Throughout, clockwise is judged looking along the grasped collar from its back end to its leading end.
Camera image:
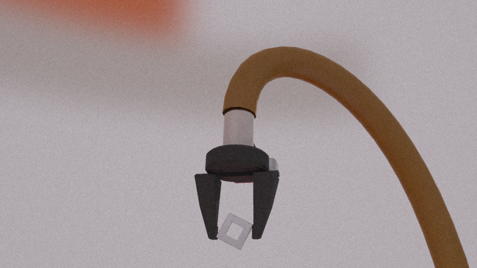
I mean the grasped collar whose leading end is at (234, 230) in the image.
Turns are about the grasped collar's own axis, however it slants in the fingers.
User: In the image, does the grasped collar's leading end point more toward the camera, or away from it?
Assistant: toward

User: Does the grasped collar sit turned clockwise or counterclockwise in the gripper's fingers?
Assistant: counterclockwise
